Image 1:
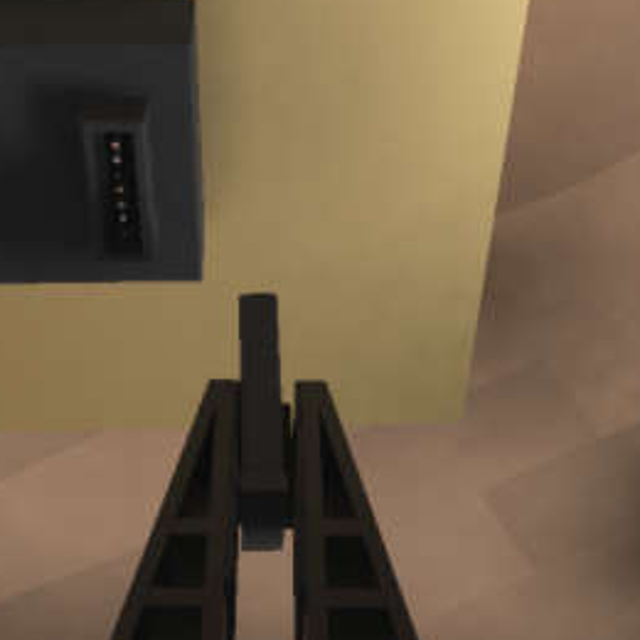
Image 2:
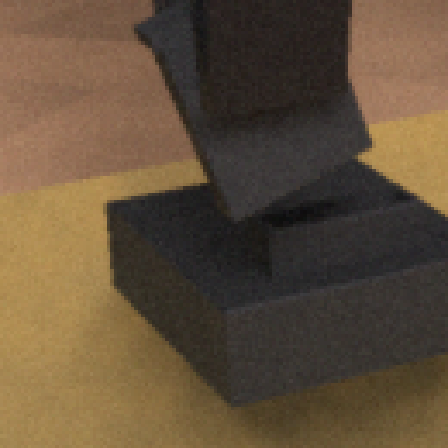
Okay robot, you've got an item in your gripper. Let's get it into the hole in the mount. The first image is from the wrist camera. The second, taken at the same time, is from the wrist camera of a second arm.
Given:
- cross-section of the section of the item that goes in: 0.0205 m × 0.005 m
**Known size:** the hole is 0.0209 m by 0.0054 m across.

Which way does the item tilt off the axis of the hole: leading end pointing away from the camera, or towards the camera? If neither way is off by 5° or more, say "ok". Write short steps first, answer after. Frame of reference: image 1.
If it were straight, the item would be seen about 43° from end-on
It's seen about 61° from end-on
Its back end leans 61 - 43 = 18° away from the camera, so its leading end points towards the camera
Final answer: towards
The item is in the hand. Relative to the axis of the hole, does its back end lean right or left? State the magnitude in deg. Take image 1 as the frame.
right, 2°
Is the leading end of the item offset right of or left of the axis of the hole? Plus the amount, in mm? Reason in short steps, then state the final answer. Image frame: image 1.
Leading end at [257, 330], hole at [118, 196]
Gap along the axis ≈ 12.8 mm
Pushed straight in, it lands at [256, 271]
Its miss has a component of 141.4 px right
Scale that way ≈ 7.0 px/mm
Offset = 141.4 / 7.0 = 20.2 mm
Final answer: right, 20.2 mm
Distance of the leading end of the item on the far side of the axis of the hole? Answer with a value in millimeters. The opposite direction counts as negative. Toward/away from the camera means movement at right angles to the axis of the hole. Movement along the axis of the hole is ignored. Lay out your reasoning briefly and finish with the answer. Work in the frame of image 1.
Image 1: leading end at [257, 330], hole at [118, 196]
Image 2: leading end at [297, 179], hole at [336, 207]
Let g be the gap along the axis, d the offset away from image 1's camera, and s the offset to the right in image 1
s ≈ 20.2 mm
In image 1 it looks 15.3 mm out along the axis: 0.58 g + 0.81 d - 0.09 s = 15.3
In image 2 it looks 3.7 mm out along the axis: 0.93 g - 0.12 d - 0.34 s = 3.7
Solving: g = 12.9 mm, d = 11.9 mm
Final answer: 11.9
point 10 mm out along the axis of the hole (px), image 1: [111, 240]
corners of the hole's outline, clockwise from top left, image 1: [91, 132], [132, 131], [143, 254], [105, 255]
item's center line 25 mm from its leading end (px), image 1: [262, 508]
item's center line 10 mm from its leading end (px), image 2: [270, 111]
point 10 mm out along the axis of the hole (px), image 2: [333, 139]
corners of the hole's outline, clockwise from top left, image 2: [259, 215], [393, 187], [411, 199], [275, 228]
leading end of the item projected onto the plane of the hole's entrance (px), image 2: [302, 273]
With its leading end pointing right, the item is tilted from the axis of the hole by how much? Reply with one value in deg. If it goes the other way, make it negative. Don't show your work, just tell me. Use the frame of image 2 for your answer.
17
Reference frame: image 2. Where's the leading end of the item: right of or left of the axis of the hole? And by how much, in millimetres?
left, 4.8 mm
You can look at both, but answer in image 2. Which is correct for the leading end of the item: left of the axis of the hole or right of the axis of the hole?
left
